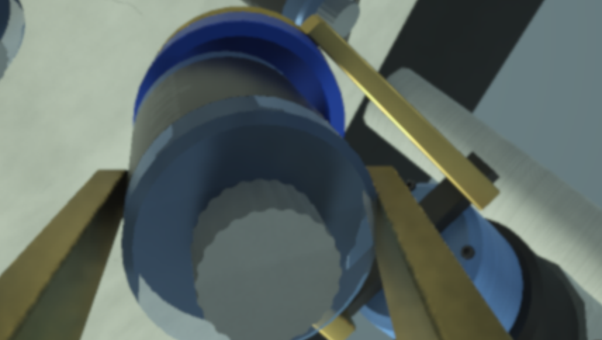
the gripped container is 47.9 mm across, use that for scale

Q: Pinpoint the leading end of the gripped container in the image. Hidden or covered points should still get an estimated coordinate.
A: (221, 135)
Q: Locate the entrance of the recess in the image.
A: (239, 124)
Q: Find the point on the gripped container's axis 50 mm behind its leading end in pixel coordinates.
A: (249, 217)
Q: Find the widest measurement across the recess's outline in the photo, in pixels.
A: 182 px
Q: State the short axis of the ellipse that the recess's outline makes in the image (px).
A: 170 px
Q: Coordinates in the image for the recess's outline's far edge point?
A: (234, 207)
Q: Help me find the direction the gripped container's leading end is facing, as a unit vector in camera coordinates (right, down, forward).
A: [-0.19, -0.16, 0.97]
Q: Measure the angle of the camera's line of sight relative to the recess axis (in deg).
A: 21°
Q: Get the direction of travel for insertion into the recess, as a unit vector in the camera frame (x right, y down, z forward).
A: [-0.04, -0.21, 0.98]
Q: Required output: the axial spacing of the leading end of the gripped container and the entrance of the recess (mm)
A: 5 mm
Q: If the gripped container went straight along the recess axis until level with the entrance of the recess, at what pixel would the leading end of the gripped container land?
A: (222, 129)
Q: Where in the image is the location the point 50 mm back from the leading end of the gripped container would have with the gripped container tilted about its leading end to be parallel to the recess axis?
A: (211, 231)
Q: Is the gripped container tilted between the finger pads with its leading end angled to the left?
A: yes
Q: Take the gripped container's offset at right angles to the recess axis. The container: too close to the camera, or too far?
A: Too far
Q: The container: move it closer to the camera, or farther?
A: Closer
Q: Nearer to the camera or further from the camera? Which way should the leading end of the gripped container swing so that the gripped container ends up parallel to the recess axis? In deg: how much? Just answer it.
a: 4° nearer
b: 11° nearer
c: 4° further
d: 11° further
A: a
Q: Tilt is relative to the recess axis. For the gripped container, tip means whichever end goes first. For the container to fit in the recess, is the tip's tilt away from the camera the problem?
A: Yes
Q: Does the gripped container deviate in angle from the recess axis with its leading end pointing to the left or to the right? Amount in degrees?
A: left, 8°
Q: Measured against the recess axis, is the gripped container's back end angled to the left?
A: no
